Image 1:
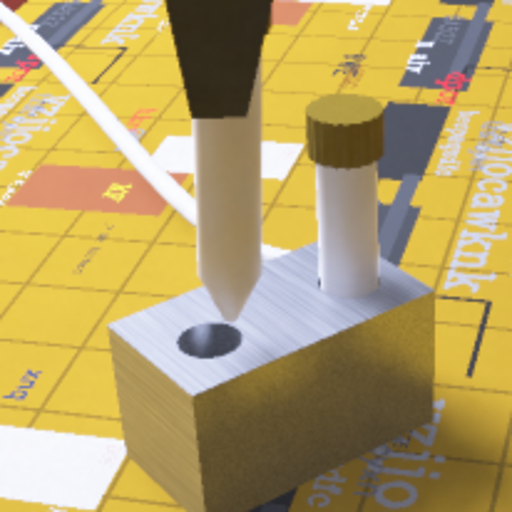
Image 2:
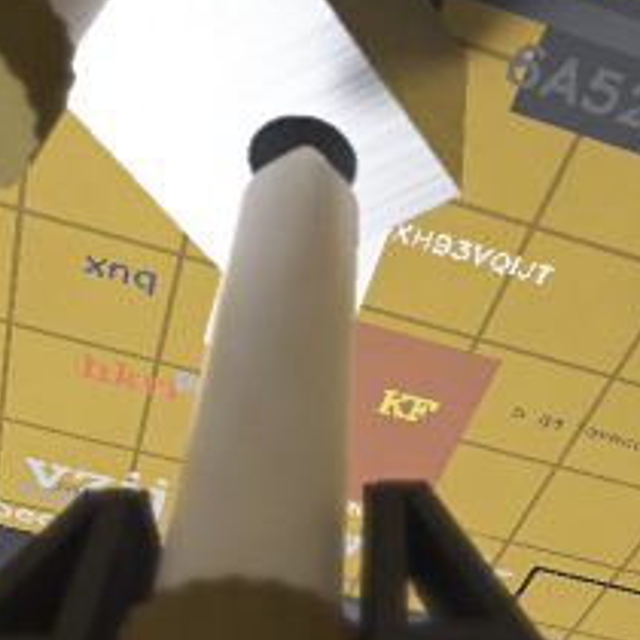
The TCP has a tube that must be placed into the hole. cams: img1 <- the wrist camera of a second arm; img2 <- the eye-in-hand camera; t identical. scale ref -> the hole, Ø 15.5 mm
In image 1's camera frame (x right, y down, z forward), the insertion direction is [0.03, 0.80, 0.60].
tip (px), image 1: (230, 317)
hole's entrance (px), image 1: (209, 340)
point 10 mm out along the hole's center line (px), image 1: (206, 304)
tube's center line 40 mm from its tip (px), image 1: (228, 168)
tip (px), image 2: (306, 158)
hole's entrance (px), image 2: (302, 162)
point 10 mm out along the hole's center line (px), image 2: (291, 204)
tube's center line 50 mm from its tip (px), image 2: (271, 429)
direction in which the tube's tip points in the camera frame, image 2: [-0.05, -0.61, 0.79]
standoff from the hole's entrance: 7 mm
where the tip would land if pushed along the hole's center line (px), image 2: (313, 129)
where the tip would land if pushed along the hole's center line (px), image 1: (232, 343)
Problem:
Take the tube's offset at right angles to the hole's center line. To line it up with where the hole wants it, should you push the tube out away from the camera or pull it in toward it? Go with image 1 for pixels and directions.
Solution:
Push out
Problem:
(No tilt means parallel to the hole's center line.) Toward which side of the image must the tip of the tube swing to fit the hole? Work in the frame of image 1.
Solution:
Right
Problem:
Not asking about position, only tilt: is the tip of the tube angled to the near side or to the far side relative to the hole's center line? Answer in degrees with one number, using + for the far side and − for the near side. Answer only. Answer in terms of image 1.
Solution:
5
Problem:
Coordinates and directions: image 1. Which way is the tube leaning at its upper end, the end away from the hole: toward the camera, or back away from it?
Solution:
Toward the camera
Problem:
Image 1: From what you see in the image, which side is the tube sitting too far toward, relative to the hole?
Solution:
The right
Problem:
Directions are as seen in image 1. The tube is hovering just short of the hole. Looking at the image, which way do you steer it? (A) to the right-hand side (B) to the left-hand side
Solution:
B
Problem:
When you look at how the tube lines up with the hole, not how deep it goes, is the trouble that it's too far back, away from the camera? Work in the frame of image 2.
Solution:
No
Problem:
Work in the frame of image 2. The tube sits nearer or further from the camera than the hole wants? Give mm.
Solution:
Nearer, 6 mm.
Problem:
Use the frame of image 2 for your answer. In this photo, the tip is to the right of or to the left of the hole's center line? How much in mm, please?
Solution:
0 mm
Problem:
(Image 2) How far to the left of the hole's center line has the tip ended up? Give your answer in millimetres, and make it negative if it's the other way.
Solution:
0
